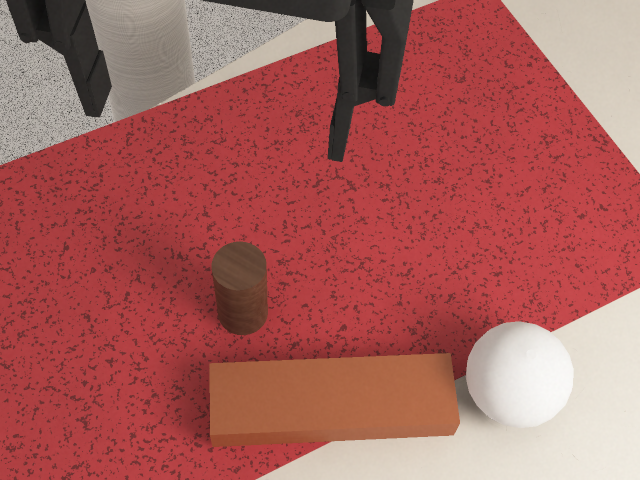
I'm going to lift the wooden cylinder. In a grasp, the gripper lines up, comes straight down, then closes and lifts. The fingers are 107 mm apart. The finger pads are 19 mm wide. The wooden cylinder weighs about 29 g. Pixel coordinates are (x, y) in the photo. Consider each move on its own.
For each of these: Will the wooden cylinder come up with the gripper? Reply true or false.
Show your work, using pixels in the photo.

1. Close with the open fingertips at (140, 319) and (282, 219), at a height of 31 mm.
Way in: clear.
The fingers overlap it by 32 mm from their tips.
They only catch its edge, so the first finger pushes it aside.
Answer: false

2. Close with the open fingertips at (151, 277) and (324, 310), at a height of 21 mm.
Way in: clear.
The fingers overlap it by 41 mm from their tips.
Width at the pads: 30 mm
Once gripped, the pads press on it head-on.
Weight: about 29 g
Center of mass: (241, 290), 2 mm horizontally from the middle of where it's gripped
The pads can hold that.
Answer: true

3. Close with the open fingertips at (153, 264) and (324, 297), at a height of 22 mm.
Way in: clear.
The fingers overlap it by 40 mm from their tips.
Width at the pads: 30 mm
Once gripped, the pads press on it about 5° from head-on.
Weight: about 29 g
Center of mass: (241, 290), 10 mm horizontally from the middle of where it's gripped
The pads can hold that.
Answer: true

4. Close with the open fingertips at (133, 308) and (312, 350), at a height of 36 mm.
Way in: clear.
Between the pads: nothing. They close 4 mm to the side of it.
Answer: false

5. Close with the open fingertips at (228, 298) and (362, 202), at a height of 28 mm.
Way in: a finger hits the wooden cylinder at (234, 283).
Answer: false

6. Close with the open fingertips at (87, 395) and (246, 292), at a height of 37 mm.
Way in: a finger hits the wooden cylinder at (236, 260).
Answer: false
